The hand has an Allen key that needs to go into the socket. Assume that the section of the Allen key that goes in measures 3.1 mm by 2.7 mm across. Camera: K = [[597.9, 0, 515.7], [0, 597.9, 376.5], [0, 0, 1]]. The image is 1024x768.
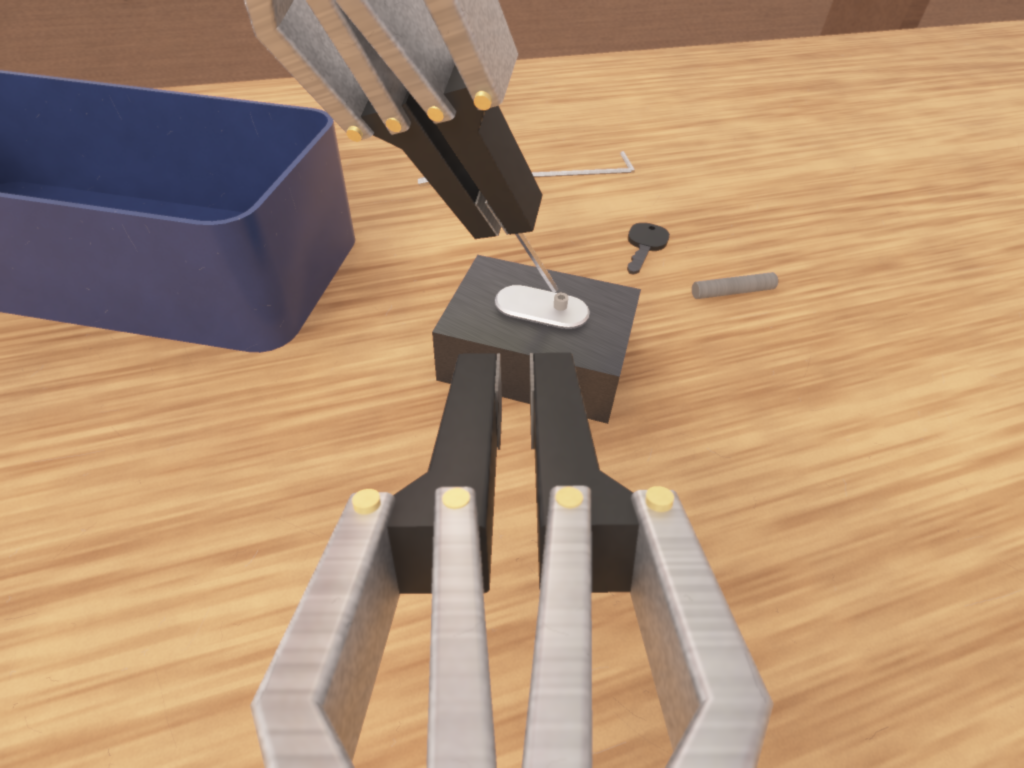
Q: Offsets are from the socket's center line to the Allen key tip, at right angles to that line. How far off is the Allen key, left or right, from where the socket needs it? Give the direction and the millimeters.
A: 2.8 mm left

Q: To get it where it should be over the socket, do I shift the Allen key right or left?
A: right

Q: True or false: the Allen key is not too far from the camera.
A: False

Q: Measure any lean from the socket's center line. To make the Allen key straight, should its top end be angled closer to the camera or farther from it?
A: It should be angled farther from the camera.

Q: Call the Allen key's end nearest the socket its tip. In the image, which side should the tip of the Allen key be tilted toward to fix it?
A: Left

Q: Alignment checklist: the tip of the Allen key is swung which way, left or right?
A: right
